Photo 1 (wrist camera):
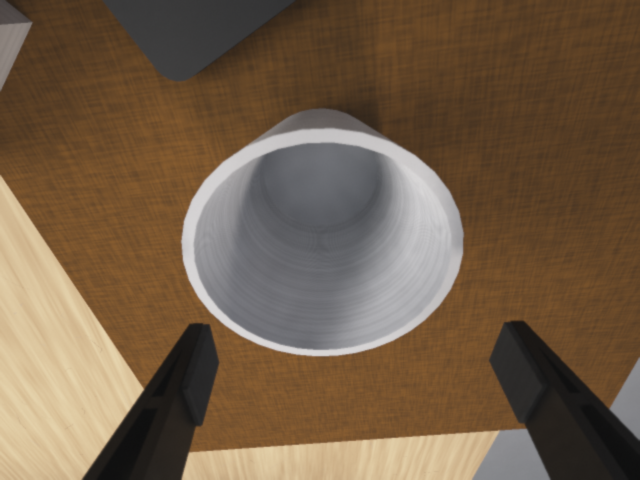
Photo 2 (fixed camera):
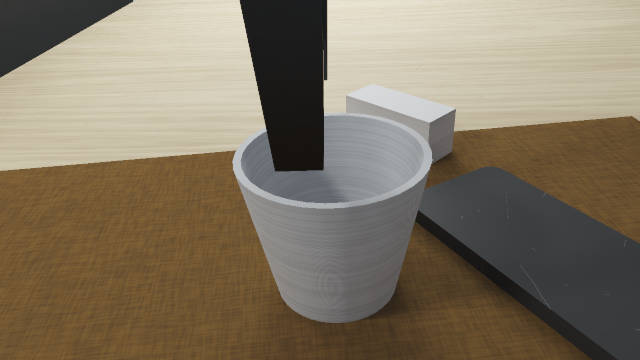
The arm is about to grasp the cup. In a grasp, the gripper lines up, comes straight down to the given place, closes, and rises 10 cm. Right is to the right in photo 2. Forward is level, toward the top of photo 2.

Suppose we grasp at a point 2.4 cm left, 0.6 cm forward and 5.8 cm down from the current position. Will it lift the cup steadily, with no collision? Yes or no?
No
